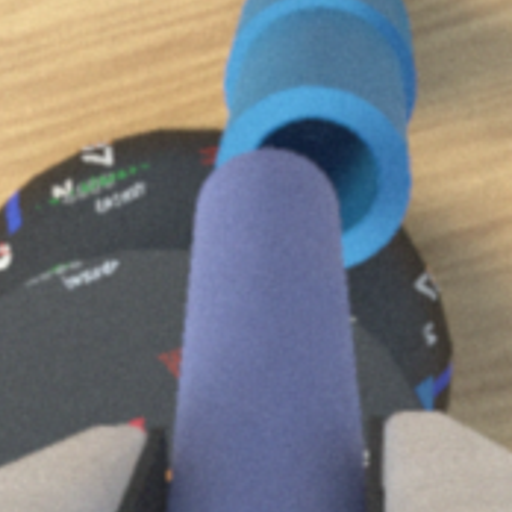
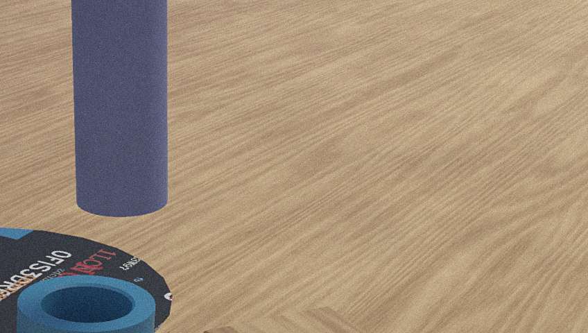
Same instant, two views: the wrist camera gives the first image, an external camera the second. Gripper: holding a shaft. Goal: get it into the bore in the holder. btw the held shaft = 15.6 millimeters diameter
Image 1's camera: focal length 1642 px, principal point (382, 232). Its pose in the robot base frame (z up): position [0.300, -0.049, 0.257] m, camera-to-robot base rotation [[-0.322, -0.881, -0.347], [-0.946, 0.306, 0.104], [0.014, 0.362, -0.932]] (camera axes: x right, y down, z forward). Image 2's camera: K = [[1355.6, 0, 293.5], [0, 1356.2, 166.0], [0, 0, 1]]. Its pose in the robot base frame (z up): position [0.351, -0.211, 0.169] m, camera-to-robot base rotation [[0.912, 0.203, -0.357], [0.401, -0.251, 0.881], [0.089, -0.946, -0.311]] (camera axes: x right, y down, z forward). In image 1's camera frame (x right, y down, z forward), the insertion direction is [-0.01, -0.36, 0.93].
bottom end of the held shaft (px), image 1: (267, 215)
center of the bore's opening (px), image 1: (313, 181)
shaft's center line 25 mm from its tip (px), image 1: (268, 315)
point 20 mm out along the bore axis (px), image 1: (308, 242)
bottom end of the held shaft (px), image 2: (122, 200)
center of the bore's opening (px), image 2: (86, 302)
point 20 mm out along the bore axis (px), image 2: (91, 194)
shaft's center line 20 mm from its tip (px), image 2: (120, 88)
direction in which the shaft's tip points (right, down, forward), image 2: [-0.03, 0.95, 0.32]
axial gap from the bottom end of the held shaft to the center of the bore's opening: 18.8 mm
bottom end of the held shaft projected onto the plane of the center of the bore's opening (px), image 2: (116, 301)
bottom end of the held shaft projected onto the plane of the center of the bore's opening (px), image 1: (275, 160)
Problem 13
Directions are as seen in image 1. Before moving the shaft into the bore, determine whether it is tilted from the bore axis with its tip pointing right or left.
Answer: left
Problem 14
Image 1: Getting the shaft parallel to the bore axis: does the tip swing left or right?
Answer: right
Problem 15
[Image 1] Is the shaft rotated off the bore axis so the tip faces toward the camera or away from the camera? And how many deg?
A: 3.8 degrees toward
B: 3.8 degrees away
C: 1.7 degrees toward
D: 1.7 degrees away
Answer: C
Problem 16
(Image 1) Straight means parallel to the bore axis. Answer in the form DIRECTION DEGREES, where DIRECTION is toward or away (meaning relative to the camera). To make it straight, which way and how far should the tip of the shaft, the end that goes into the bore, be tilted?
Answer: away 1.7
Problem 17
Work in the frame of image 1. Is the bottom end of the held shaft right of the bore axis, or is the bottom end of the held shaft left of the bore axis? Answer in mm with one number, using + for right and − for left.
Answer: -4.8
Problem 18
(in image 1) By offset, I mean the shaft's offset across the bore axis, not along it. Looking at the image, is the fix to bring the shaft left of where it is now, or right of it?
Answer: The fix is to bring it right.
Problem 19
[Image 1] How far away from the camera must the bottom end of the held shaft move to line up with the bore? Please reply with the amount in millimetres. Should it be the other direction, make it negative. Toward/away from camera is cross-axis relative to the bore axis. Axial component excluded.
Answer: +2.1
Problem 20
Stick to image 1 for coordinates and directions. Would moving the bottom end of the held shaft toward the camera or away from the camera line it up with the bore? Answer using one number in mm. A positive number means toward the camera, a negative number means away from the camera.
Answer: -2.1
